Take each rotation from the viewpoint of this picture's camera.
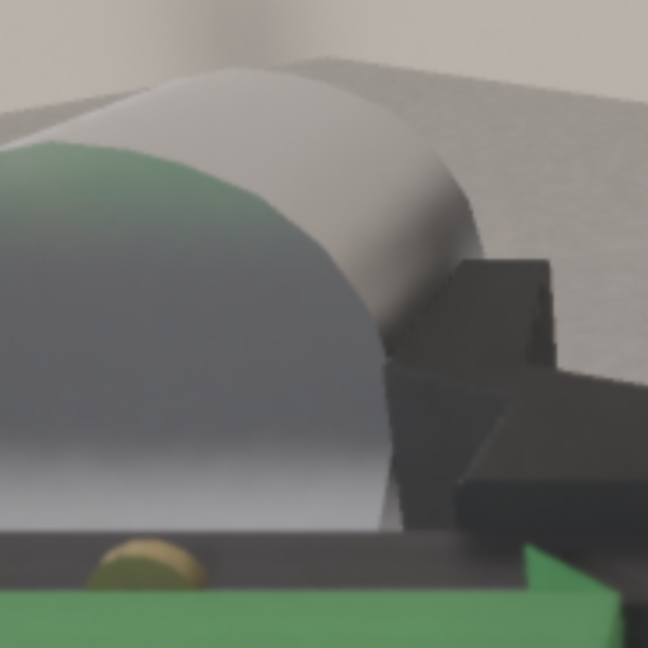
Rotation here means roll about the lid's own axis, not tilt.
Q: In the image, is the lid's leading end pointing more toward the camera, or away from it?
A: away
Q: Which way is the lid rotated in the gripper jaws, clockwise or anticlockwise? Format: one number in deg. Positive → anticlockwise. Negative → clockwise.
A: -15.6
